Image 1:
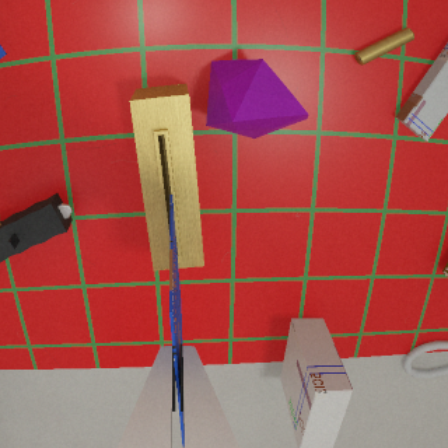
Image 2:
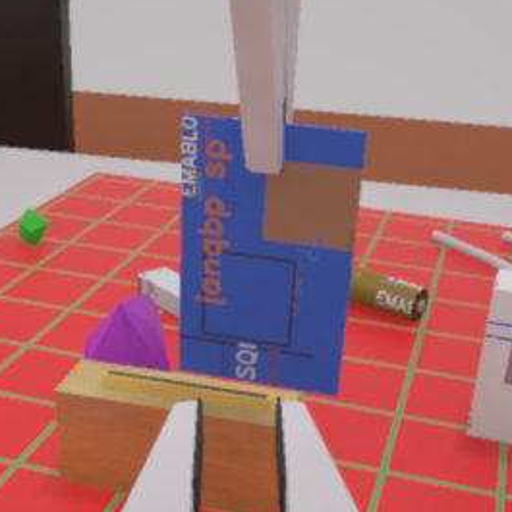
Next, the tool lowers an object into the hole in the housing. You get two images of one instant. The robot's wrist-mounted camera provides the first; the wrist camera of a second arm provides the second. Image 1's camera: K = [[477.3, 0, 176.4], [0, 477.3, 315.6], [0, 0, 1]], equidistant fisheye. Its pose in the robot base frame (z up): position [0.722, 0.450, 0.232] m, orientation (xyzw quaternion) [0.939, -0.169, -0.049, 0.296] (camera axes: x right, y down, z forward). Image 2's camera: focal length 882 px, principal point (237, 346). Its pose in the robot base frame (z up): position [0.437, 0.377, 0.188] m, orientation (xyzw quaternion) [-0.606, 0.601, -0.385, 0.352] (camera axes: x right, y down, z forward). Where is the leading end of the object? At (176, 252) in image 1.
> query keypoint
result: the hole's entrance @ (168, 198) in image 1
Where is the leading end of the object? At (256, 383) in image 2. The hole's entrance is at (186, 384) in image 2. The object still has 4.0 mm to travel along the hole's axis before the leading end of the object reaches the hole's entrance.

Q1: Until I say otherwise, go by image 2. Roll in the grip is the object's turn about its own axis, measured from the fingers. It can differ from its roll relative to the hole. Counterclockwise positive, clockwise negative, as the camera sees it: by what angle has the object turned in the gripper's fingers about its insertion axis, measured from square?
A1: 4°
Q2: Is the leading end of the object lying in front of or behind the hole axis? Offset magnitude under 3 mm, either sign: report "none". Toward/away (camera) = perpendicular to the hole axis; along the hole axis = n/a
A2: In front
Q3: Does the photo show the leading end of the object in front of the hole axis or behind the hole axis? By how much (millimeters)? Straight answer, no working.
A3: In front, 4.6 mm
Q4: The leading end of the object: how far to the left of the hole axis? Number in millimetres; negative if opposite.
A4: -23.4
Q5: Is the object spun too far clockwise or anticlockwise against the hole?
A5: clockwise
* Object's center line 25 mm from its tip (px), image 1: (176, 281)
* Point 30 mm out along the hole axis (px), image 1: (167, 227)
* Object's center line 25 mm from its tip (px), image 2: (261, 314)
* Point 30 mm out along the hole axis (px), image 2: (187, 303)
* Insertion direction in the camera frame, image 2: [-0.04, 0.89, 0.46]
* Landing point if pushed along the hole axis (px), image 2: (256, 393)
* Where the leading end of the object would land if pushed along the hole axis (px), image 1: (176, 247)
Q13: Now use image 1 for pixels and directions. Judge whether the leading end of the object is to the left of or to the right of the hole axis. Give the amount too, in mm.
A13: Right, 3.3 mm
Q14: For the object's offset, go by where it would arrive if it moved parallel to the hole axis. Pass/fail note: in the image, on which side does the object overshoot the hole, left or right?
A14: Right
